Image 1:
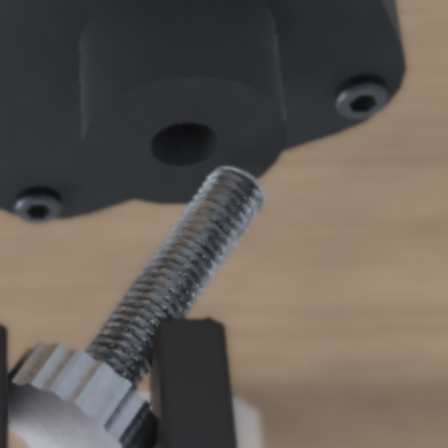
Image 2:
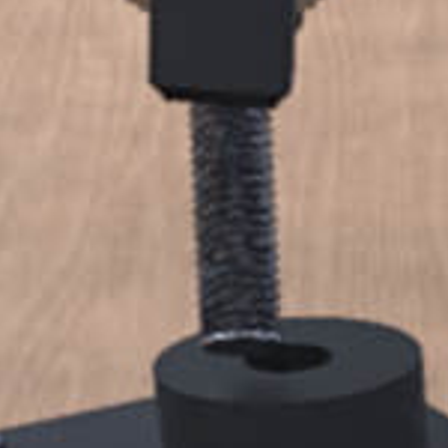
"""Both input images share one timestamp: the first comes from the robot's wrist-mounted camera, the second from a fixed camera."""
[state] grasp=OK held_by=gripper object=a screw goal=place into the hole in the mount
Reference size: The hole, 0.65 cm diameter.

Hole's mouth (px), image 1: (184,144)
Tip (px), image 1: (239,186)
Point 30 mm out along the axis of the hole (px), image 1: (204,427)
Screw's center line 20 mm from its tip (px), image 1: (131,340)
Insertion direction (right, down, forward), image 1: [-0.01, -0.90, 0.43]
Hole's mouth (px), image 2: (288,358)
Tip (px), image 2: (241,347)
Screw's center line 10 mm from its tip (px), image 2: (235,213)
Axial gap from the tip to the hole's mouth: 2.9 mm
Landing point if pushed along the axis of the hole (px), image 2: (245,384)
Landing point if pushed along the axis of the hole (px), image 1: (237,162)

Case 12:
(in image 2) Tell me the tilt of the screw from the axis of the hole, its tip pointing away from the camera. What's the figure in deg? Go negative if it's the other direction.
-33

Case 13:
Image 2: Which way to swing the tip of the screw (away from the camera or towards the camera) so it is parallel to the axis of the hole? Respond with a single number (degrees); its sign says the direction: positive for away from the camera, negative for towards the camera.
33

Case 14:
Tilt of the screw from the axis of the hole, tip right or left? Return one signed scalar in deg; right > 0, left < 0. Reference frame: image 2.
-2

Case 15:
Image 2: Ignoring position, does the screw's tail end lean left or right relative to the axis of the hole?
Right

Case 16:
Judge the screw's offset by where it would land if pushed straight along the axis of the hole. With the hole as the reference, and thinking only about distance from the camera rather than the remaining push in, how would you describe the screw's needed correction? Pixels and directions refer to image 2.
Further from the camera

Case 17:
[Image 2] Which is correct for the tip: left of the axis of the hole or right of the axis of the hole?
Left
